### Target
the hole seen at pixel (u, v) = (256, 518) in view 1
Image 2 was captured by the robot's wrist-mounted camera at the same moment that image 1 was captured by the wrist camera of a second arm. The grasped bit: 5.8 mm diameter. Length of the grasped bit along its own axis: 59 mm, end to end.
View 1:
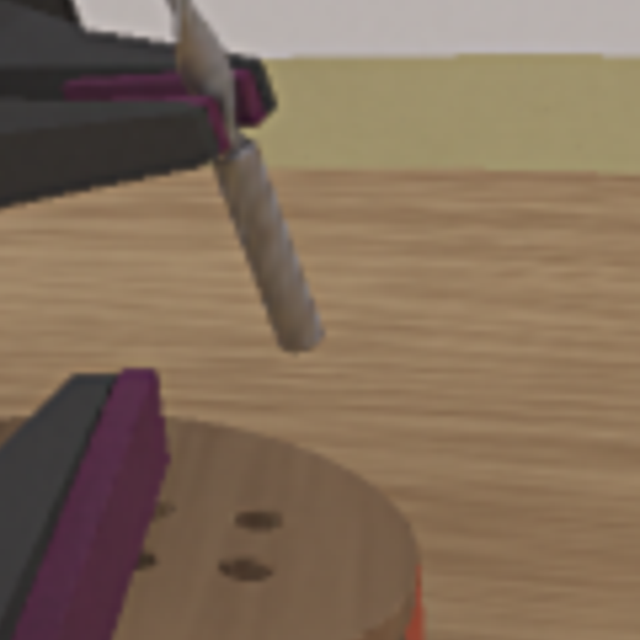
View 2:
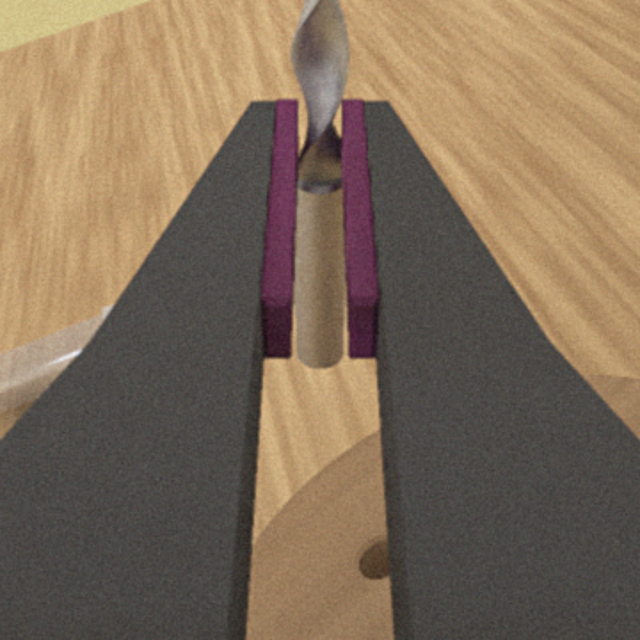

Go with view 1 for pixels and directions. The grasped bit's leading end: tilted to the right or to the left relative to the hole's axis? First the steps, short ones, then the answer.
Leading end at (303, 343)
30 mm back along its center line: (222, 121)
If it were straight, that would be at (329, 98)
The difference has a component of 102.7 px to the left
At about 8.79 px/mm, that's 102.7 / 8.79 = 11.7 mm
Its tail end leans asin(11.7 / 30) = 23° that way, so its leading end points to the right
Final answer: right
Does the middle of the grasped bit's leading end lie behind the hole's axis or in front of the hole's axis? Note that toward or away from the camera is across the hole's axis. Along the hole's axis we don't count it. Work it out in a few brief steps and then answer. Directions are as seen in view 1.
View 1: leading end at (303, 343), hole at (256, 518)
View 2: leading end at (320, 354), hole at (380, 556)
Let g be the gap along the axis, d the offset away from view 1's camera, and s the offset to the right in view 1
s ≈ 3.9 mm
In view 1 it looks 21.4 mm out along the axis: 0.9 g + 0.43 d = 21.4
In view 2 it looks 3.8 mm across the axis (right is positive): -0.95 d - 0.31 s = 3.8
Solving: g = 26.3 mm, d = -5.3 mm
Final answer: in front
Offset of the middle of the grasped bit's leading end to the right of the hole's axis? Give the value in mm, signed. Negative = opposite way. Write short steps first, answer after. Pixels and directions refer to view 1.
Leading end at (303, 343), hole at (256, 518)
Gap along the axis ≈ 26.3 mm
Pushed straight in, it lands at (285, 539)
Its miss has a component of 30.3 px to the right
Scale that way ≈ 7.8 px/mm
Offset = 30.3 / 7.8 = 3.9 mm
Final answer: 3.9
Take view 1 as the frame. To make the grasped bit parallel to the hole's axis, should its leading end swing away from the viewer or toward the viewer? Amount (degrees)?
10° toward
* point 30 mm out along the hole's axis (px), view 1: (275, 297)
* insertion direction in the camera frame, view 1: [-0.14, 0.91, 0.39]
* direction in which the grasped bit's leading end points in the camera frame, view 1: [0.24, 0.79, 0.57]
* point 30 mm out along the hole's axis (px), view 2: (289, 364)
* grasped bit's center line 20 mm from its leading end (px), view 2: (320, 224)
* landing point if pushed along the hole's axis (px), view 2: (393, 515)
